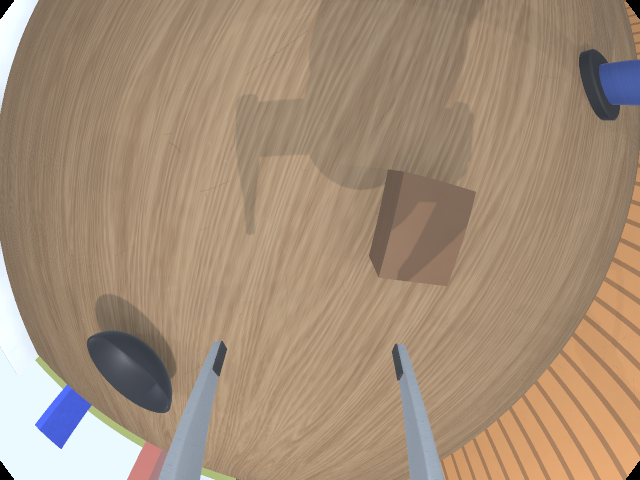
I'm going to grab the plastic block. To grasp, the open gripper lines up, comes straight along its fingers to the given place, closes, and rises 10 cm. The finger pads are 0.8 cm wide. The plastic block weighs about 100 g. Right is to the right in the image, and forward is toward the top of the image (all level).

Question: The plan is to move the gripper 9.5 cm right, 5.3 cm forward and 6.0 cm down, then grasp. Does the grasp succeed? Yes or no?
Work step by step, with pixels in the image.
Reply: Open fingertips: (386, 223) and (493, 225)
Their height above the table: 1.1 cm
Way in: a finger hits the plastic block at (393, 250).
Answer: No
